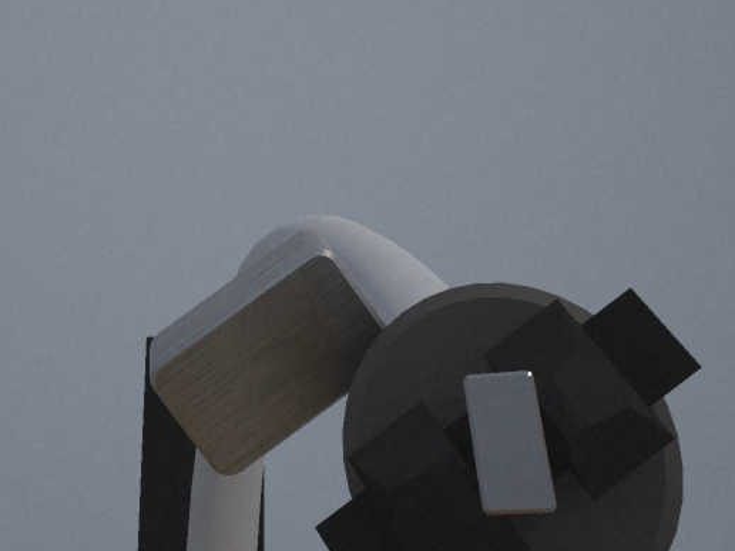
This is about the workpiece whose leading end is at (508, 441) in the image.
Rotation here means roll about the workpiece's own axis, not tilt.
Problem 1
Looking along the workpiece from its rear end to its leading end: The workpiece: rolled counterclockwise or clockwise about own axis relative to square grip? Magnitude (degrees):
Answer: 31° counterclockwise
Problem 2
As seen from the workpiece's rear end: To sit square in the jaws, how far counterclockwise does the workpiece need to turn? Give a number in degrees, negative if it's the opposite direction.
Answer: -31
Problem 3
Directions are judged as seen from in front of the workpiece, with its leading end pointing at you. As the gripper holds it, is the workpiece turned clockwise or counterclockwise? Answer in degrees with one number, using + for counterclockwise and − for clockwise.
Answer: -31
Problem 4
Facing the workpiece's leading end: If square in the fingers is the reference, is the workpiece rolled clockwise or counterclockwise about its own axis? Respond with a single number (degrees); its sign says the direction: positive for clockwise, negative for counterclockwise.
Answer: 31
